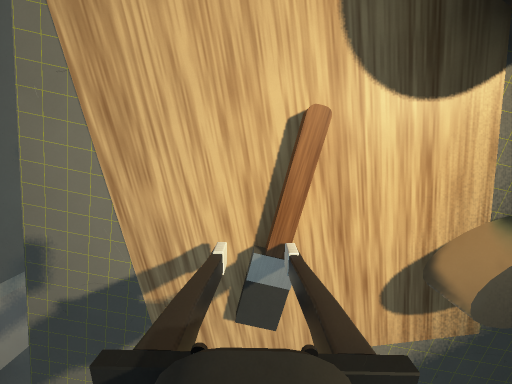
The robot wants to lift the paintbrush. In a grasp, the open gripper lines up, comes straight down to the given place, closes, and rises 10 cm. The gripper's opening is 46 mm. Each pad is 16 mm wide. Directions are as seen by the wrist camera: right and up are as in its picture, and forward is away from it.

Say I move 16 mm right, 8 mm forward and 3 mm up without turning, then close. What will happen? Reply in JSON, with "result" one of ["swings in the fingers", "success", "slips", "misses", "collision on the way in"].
{"result": "success"}

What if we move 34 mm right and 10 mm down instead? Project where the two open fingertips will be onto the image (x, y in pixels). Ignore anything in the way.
(269, 264) and (326, 265)
